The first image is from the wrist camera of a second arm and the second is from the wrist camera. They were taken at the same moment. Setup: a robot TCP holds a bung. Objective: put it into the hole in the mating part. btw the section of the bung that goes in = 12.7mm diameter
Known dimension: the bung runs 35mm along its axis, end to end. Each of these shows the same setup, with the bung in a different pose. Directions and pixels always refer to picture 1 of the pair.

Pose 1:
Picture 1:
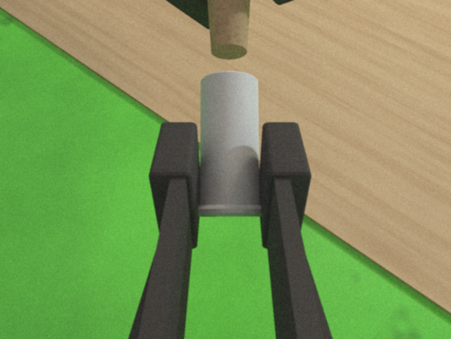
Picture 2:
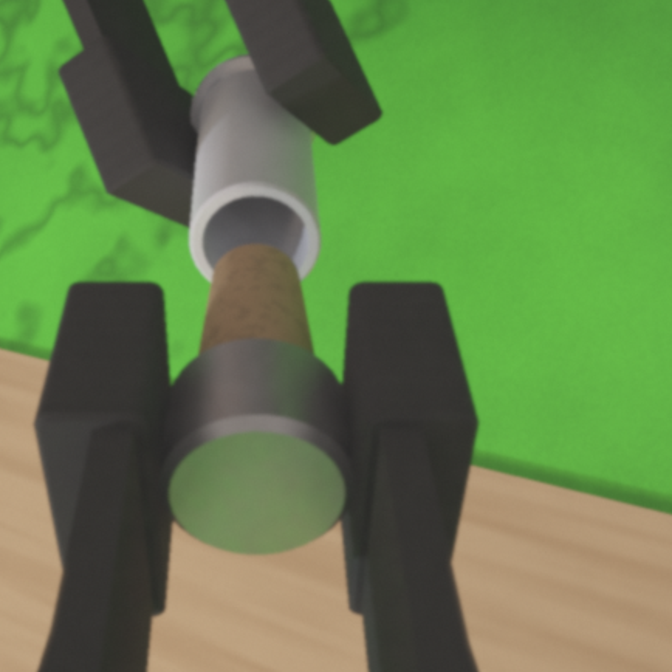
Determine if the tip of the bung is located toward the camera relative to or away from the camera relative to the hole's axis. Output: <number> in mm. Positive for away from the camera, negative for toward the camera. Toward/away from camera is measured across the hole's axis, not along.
0.0
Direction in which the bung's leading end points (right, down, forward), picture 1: [0.00, 0.99, -0.11]

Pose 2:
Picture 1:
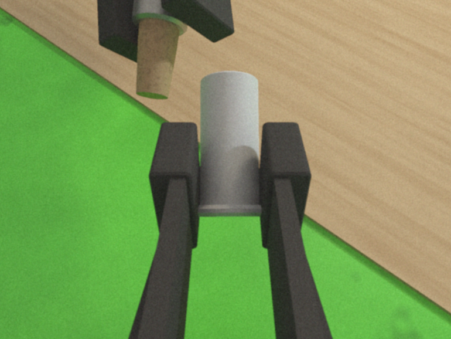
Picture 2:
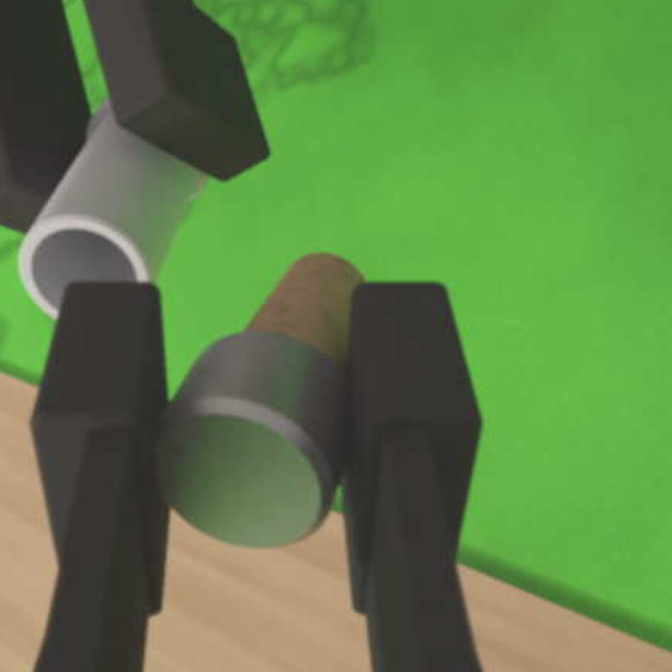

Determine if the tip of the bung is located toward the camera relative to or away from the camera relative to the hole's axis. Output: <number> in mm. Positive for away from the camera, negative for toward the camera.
17.9
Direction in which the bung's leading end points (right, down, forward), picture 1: [-0.11, 0.99, -0.01]
